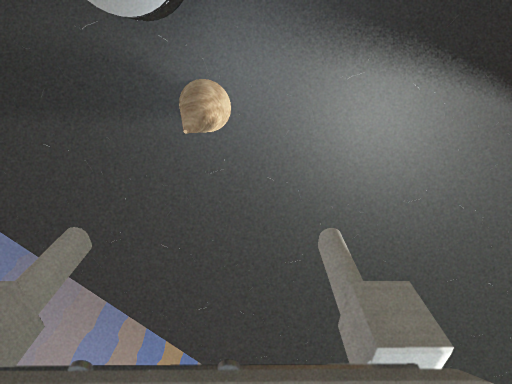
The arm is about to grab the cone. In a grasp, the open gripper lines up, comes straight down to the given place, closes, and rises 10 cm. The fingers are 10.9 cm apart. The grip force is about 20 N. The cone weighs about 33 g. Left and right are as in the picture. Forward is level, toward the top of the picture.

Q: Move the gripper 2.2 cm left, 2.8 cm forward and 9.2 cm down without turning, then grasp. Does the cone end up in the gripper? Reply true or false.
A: true

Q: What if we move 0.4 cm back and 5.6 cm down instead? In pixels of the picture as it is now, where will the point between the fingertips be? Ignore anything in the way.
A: (219, 189)

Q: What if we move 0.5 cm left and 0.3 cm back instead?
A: (196, 242)
